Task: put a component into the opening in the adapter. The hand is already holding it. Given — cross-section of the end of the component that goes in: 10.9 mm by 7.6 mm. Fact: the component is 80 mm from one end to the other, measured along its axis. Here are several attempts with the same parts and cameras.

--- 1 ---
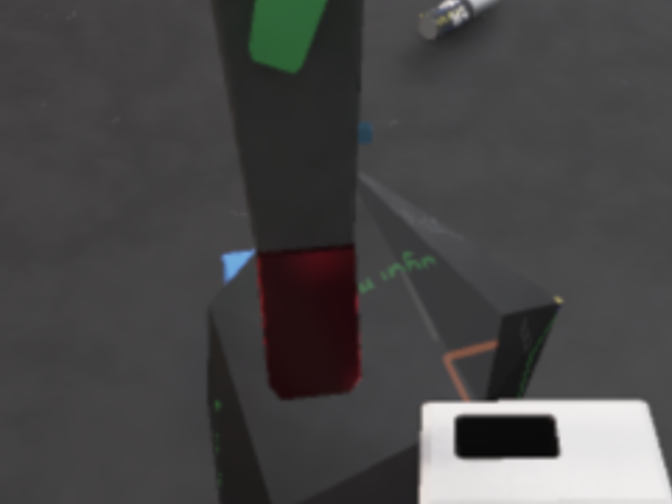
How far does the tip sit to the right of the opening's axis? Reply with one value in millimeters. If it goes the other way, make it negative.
-23.3

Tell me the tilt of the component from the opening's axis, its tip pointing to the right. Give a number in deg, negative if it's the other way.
0.0
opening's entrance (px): (506, 435)
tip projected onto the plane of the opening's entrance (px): (317, 437)

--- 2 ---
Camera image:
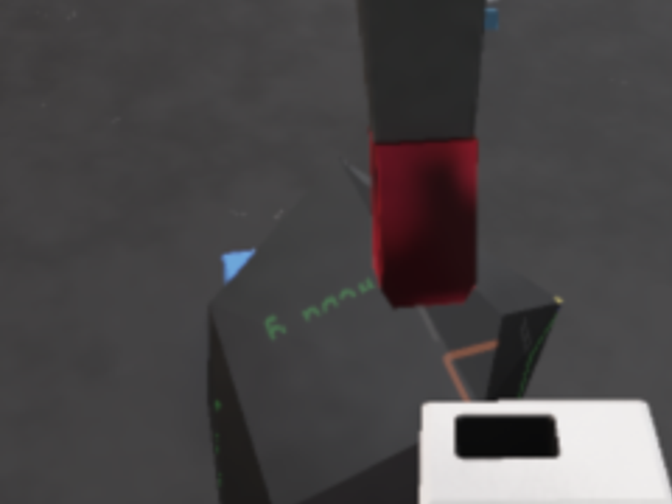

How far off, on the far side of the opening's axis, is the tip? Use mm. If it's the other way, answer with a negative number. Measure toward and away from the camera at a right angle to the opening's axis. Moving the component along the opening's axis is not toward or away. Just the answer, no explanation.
-0.7

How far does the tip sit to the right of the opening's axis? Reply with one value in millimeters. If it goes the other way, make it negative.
-9.8

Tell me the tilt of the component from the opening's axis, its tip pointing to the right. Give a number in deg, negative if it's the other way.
0.1
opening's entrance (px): (506, 435)
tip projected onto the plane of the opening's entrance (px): (427, 438)

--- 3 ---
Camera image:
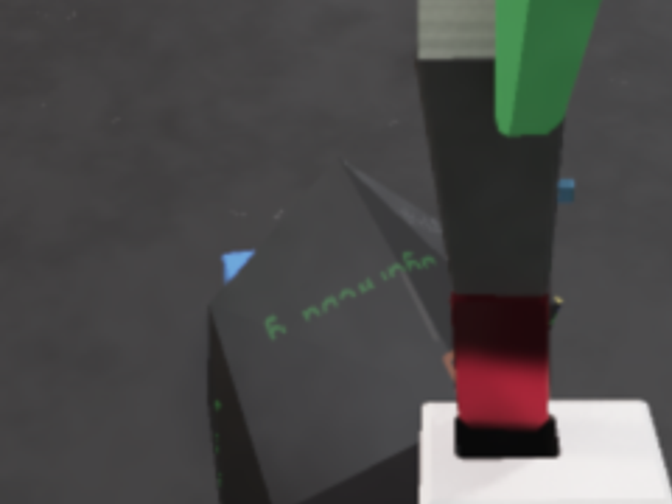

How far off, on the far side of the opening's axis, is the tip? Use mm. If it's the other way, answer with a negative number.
0.3

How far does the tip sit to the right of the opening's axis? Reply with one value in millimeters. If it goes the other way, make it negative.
-0.2

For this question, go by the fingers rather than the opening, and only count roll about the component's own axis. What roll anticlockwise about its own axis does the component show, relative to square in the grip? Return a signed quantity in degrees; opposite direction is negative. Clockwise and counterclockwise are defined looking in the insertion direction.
-29.2

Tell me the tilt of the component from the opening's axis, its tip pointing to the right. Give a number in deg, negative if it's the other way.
2.4
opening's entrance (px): (506, 435)
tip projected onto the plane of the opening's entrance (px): (504, 434)

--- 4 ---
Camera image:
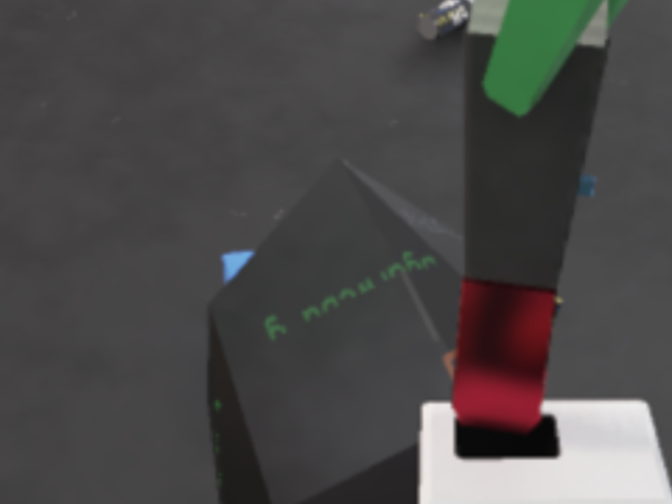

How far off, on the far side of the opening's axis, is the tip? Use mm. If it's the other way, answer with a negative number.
1.4

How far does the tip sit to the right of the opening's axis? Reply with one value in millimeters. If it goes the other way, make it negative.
-1.2

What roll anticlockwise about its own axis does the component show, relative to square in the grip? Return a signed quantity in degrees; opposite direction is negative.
16.2

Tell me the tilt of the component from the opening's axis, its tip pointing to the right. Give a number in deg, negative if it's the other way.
-4.4
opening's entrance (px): (506, 435)
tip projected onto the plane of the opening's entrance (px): (496, 428)

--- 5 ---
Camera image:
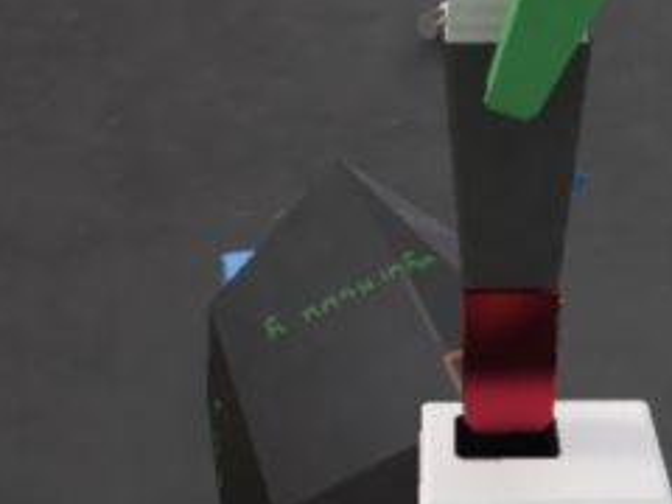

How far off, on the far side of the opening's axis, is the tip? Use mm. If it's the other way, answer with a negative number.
0.0

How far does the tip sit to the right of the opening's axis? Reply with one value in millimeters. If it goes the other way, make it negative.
0.0

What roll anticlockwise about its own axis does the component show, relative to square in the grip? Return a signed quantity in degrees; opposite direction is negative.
0.0

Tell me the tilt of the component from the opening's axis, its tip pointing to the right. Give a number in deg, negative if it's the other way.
0.0
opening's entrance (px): (506, 435)
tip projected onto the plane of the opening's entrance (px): (506, 435)
